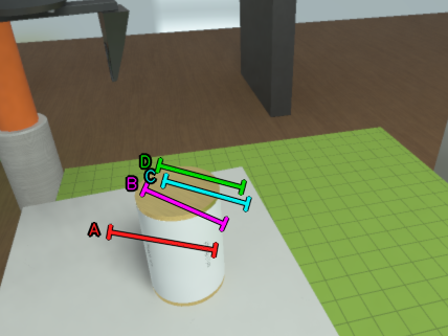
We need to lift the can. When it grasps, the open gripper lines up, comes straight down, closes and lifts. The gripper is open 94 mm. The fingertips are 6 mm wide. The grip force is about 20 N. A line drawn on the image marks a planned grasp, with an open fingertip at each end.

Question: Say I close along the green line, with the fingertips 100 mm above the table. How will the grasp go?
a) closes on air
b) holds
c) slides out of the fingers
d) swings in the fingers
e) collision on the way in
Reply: c
